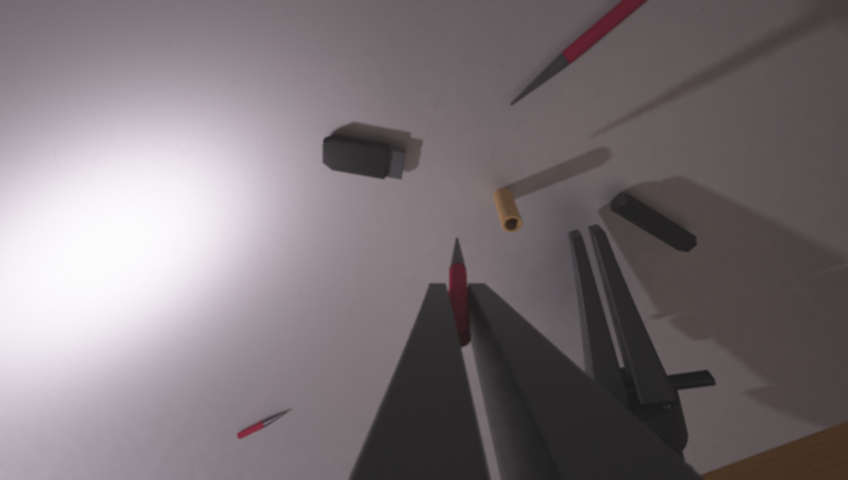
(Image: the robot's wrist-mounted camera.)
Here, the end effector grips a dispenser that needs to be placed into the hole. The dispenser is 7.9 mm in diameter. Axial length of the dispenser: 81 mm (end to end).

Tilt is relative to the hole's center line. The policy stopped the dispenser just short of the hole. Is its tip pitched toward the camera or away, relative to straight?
Its tip is pitched away from the camera.

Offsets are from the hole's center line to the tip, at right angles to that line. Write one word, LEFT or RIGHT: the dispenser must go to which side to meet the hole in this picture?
RIGHT
